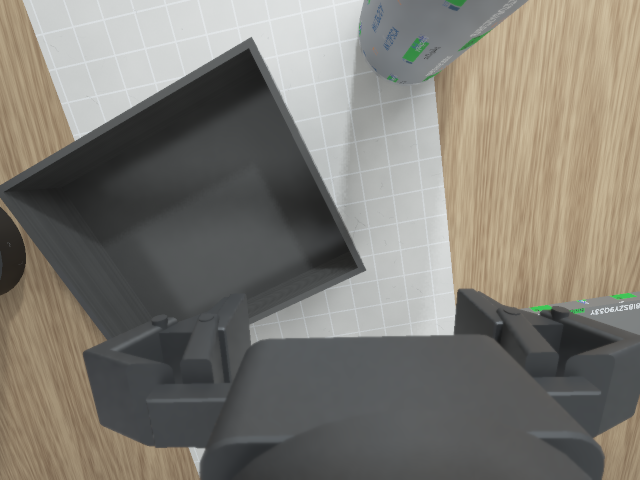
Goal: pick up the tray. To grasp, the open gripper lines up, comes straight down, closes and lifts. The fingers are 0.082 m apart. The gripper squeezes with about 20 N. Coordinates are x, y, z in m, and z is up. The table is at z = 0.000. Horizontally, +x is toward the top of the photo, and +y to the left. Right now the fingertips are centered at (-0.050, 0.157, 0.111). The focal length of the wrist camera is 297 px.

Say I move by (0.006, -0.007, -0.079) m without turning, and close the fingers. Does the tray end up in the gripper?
Yes.

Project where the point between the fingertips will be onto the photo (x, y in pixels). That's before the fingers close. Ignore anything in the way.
(350, 250)
